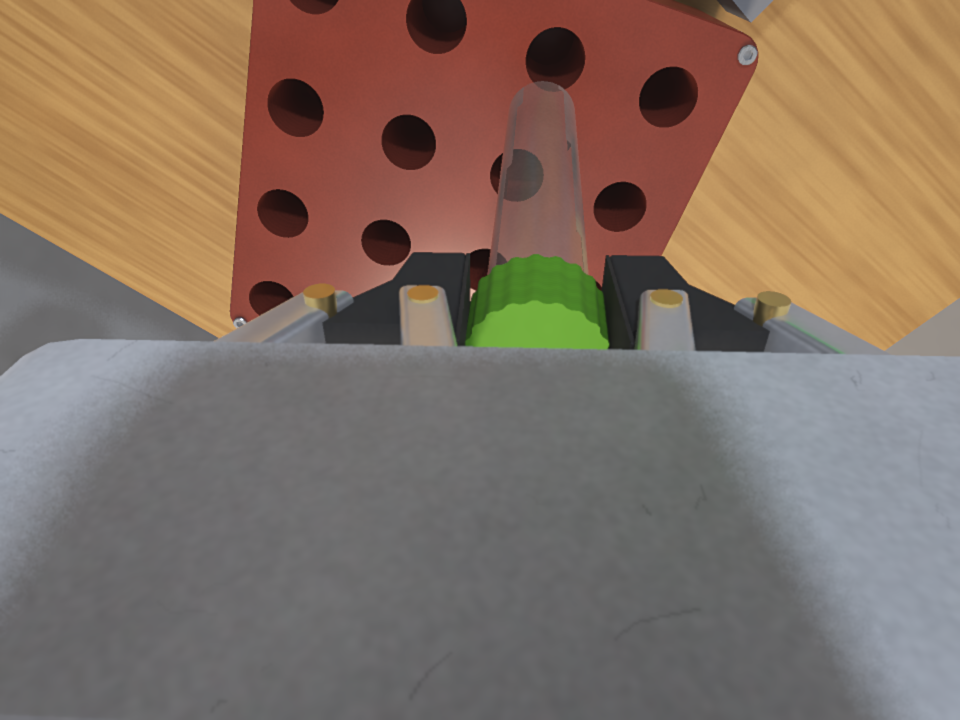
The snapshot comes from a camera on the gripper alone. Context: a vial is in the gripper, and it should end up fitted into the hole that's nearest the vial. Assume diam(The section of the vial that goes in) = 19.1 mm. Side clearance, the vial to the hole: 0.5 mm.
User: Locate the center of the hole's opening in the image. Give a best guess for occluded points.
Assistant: [555, 60]
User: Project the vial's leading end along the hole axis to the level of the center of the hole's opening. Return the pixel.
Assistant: [536, 82]
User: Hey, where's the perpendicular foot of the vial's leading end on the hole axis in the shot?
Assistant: [564, 89]
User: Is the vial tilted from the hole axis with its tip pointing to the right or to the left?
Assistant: Right
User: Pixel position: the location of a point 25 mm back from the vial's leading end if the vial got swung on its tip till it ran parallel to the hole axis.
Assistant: [545, 139]
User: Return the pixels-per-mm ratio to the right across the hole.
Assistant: 3.0
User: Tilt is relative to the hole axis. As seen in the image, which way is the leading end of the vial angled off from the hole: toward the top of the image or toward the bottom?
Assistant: top
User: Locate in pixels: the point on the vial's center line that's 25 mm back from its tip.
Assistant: [540, 150]
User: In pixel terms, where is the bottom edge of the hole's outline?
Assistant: [553, 91]
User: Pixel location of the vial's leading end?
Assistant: [541, 114]
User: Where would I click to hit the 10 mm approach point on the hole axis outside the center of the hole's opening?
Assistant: [557, 66]
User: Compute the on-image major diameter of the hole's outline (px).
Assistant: 65
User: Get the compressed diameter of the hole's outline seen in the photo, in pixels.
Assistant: 59
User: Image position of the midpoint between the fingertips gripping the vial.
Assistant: [534, 301]
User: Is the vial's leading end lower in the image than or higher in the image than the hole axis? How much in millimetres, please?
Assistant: 6.9 mm lower
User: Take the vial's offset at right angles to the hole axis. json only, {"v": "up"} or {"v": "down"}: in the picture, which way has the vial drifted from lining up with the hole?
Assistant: {"v": "down"}
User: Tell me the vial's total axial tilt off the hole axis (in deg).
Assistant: 6.9
